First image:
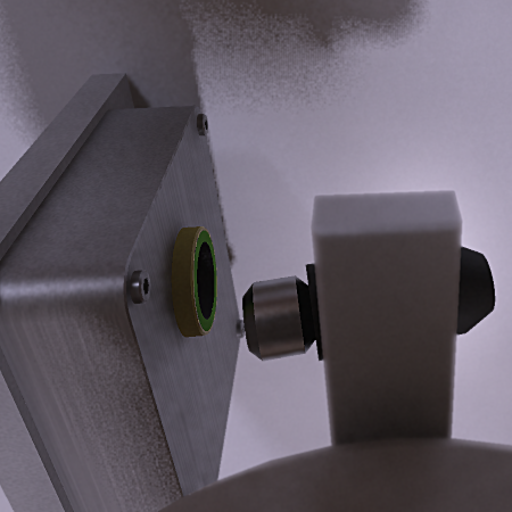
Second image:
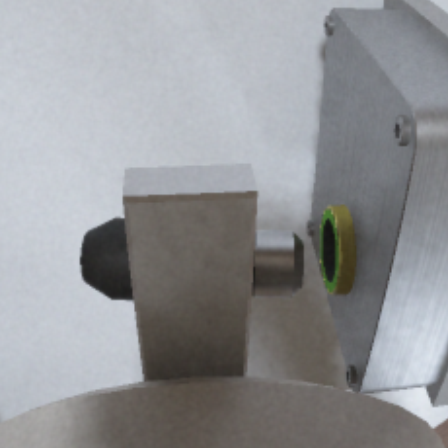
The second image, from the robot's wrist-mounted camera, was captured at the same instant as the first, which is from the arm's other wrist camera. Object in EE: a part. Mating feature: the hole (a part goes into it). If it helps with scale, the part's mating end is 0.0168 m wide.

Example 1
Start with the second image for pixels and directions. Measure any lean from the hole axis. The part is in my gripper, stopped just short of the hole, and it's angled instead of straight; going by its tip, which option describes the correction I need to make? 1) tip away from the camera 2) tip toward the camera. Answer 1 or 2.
1

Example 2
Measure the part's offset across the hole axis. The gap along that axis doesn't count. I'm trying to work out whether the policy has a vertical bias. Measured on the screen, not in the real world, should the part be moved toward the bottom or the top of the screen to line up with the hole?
Top

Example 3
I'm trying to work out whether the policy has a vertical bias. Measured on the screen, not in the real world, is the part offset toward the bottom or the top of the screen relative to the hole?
Bottom

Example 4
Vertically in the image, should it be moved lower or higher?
Higher

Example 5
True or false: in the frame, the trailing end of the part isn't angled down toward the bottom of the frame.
True

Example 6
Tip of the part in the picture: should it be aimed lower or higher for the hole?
higher

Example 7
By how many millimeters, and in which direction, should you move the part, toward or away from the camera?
10.6 mm away from the camera

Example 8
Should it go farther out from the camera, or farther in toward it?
Farther out from the camera, 10.6 mm.

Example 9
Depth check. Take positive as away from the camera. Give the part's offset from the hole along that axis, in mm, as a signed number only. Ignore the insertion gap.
-10.6
